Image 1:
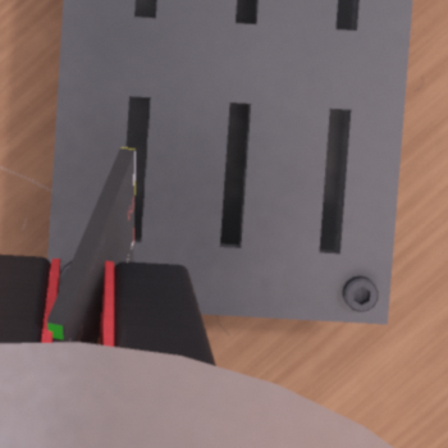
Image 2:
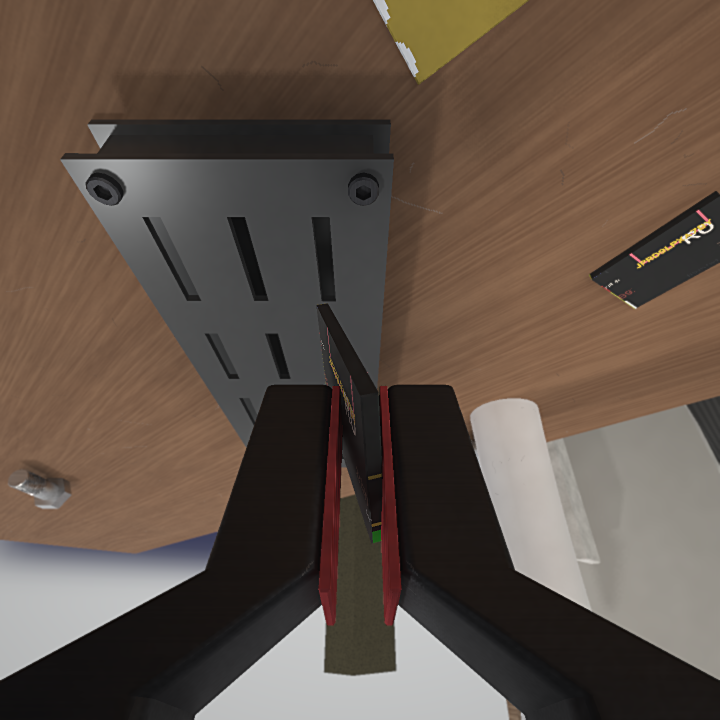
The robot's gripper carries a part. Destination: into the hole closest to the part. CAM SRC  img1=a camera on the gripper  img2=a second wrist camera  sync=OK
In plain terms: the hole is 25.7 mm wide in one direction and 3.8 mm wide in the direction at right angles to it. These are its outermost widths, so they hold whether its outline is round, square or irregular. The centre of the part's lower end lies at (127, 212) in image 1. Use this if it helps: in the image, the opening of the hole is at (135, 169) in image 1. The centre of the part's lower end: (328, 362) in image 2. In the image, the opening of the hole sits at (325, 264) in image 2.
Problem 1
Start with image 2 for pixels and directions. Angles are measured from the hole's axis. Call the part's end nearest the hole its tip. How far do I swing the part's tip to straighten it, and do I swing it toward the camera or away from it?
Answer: 31°, toward the camera
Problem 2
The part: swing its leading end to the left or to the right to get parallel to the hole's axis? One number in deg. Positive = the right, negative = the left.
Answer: +11
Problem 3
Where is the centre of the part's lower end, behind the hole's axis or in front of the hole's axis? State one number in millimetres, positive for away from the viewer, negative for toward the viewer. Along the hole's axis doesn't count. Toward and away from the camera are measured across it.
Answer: -0.9
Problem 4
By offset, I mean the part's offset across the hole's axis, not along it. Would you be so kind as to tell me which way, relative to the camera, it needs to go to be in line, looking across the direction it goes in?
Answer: Away from the camera
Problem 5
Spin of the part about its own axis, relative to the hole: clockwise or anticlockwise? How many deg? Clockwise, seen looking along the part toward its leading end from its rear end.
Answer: 0°
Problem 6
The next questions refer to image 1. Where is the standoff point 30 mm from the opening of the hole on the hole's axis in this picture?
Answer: (143, 211)
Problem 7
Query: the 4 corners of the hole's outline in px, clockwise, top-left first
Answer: (129, 96), (150, 97), (141, 242), (119, 241)
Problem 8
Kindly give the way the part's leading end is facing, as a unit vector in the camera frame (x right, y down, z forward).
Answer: [0.26, -0.50, 0.82]
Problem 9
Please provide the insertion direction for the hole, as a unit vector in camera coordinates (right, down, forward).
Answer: [-0.02, -0.05, 1.00]
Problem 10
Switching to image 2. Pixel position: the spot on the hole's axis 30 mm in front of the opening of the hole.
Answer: (317, 372)
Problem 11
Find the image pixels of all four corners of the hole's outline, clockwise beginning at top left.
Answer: (311, 217), (329, 217), (335, 301), (321, 301)
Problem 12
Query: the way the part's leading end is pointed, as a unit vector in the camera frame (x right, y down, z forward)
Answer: [-0.25, -0.43, 0.87]
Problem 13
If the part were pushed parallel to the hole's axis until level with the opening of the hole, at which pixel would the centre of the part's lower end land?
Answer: (334, 261)
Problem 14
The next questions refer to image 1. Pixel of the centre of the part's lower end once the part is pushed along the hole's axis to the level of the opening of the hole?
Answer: (122, 172)
